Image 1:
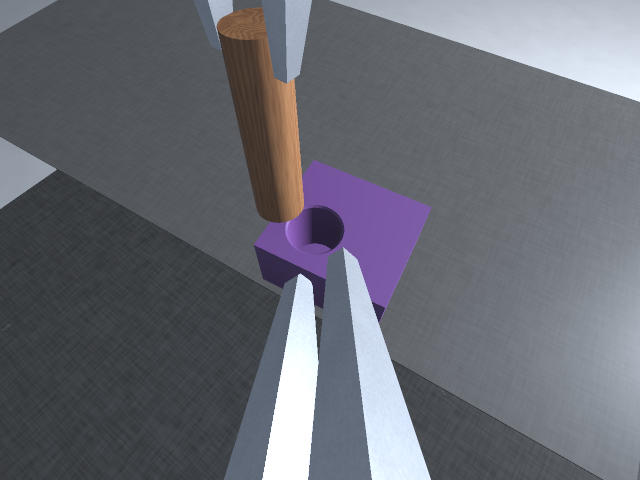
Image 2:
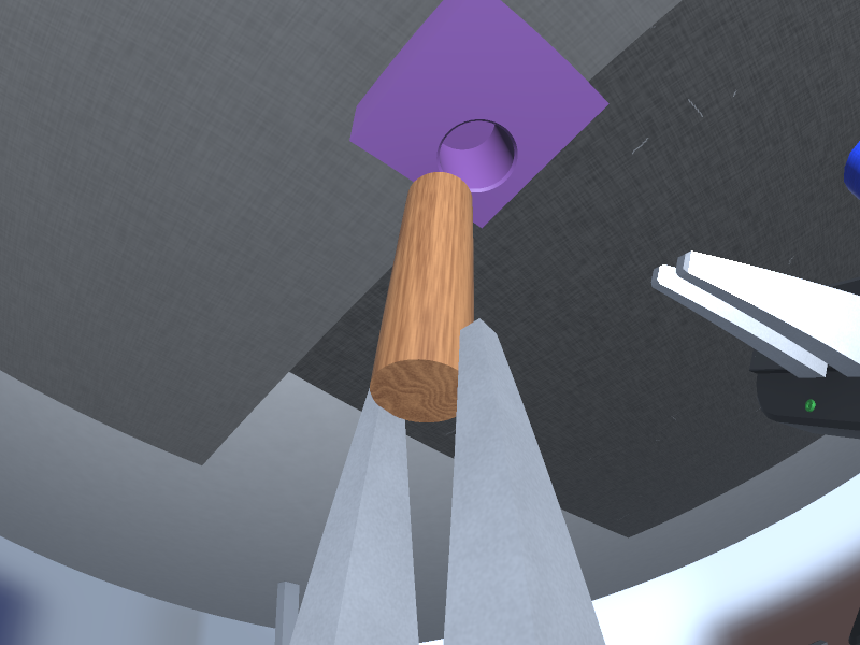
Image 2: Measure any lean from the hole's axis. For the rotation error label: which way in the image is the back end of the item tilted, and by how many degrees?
Left, 7.5°

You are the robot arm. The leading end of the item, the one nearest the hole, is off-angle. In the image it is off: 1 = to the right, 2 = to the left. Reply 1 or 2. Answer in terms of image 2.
1

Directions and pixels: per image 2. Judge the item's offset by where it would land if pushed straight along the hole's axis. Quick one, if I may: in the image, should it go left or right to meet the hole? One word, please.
right

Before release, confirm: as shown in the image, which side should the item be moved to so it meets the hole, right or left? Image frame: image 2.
Right

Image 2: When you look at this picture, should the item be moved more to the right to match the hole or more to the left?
right

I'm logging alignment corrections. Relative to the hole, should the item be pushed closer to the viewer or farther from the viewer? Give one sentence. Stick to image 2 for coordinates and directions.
It should be pushed closer to the viewer.
